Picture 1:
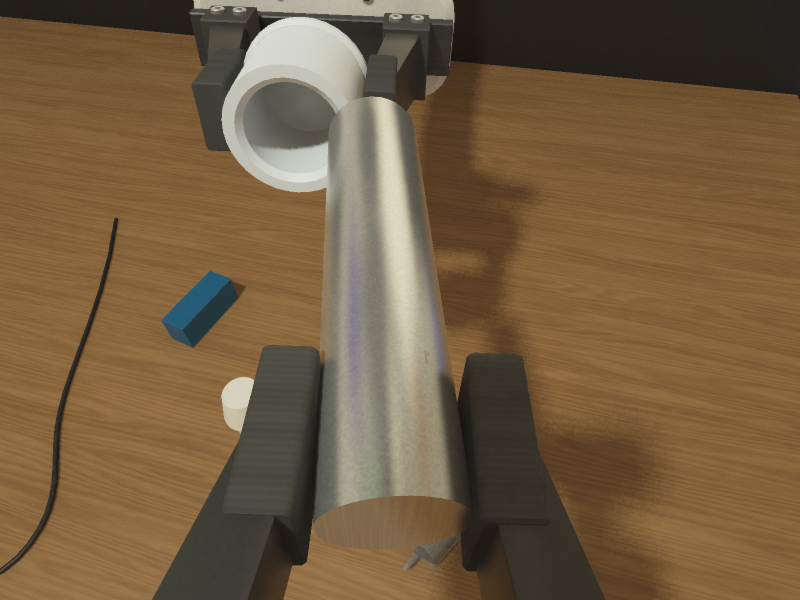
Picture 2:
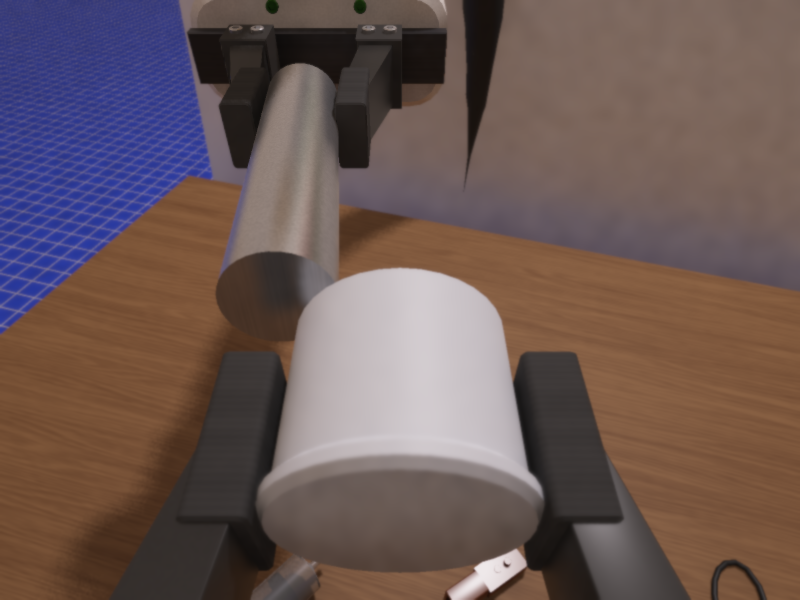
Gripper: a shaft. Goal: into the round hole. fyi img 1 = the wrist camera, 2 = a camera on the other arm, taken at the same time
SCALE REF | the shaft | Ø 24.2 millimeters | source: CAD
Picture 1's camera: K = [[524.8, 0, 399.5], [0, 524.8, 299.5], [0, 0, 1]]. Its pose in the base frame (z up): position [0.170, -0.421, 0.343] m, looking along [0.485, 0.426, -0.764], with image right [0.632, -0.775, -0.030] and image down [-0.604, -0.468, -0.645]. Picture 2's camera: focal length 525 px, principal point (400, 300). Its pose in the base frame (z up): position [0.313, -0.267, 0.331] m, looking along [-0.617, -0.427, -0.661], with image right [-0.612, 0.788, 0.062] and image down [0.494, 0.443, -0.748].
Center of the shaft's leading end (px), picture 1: (372, 137)
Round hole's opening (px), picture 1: (291, 134)
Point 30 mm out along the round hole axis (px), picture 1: (271, 190)
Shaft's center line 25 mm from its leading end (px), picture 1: (375, 193)
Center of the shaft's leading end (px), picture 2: (278, 299)
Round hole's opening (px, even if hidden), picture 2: (400, 343)
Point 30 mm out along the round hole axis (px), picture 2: (399, 243)
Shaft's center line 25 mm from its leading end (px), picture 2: (287, 229)
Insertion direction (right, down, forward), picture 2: [0.00, 0.73, -0.69]
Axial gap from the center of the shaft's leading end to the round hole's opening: 7.8 mm
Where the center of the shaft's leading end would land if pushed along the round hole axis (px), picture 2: (272, 329)
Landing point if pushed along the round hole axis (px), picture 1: (373, 124)

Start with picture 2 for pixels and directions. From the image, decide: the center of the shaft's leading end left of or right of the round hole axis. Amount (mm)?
24.7 mm left

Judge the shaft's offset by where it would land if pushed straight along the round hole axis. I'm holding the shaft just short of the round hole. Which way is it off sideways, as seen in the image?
Left.

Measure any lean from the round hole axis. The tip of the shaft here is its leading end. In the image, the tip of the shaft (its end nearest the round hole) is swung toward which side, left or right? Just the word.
right

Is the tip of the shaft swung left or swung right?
It's swung right.

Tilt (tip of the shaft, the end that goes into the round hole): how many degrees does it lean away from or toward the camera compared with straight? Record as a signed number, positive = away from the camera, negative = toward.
-5°

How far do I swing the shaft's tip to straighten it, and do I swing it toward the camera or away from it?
5°, away from the camera

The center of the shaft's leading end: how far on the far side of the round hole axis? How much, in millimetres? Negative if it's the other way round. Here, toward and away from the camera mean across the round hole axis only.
-0.3

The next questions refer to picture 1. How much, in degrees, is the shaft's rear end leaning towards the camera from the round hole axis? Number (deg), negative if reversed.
-3

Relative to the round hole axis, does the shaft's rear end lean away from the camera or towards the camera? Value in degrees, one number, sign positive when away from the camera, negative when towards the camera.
3
